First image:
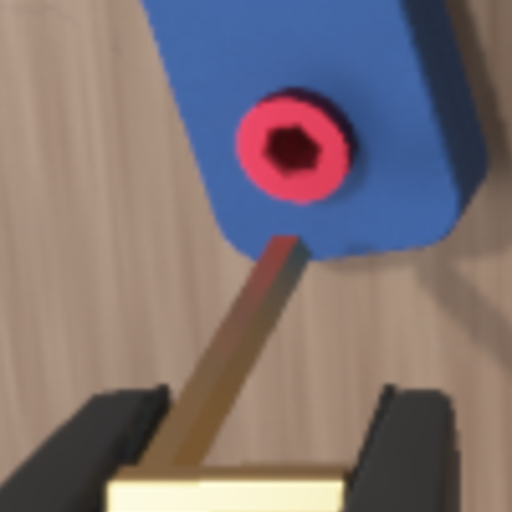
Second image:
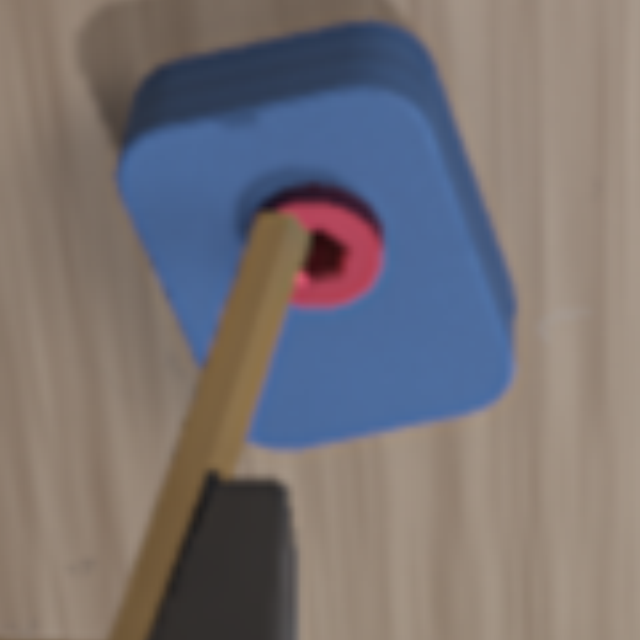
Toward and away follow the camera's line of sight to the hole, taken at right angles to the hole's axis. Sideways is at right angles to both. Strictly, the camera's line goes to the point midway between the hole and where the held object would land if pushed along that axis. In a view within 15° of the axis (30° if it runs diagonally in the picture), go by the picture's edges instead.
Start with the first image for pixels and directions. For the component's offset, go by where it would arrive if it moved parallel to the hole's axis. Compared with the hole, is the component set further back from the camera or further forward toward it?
Further back

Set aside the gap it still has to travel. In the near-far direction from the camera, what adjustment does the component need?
Move it nearer the camera.

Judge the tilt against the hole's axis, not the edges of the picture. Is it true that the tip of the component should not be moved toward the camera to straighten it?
No

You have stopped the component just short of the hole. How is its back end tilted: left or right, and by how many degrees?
Right, 4°

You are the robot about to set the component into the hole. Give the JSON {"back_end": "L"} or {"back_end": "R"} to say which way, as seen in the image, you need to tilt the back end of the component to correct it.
{"back_end": "L"}

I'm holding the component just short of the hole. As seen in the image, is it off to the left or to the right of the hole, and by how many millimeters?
To the right, 5.3 mm

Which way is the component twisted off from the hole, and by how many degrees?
Clockwise, 11°

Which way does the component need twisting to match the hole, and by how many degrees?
Counterclockwise, 11°

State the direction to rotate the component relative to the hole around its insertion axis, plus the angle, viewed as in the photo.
counterclockwise, 11°
